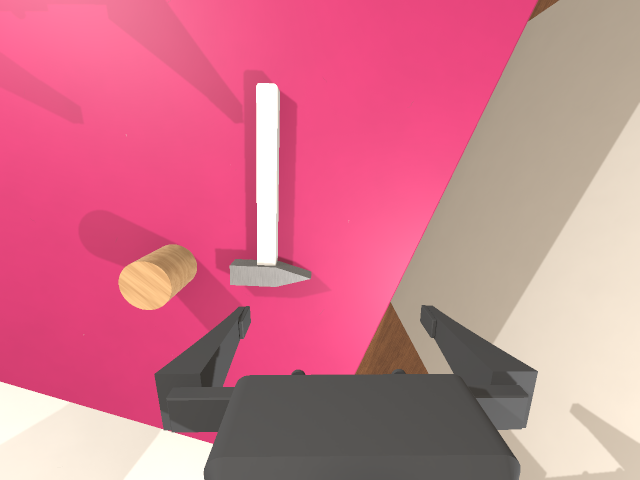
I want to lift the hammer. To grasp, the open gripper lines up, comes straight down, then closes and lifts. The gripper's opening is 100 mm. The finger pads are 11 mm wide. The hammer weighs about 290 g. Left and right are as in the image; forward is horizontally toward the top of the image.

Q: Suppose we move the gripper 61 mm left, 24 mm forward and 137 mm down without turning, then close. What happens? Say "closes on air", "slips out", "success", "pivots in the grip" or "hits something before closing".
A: closes on air

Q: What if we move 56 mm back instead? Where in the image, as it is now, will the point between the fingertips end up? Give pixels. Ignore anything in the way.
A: [334, 393]

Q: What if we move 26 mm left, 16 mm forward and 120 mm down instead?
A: [302, 238]

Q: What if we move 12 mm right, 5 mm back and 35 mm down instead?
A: [349, 295]

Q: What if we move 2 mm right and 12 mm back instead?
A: [337, 331]
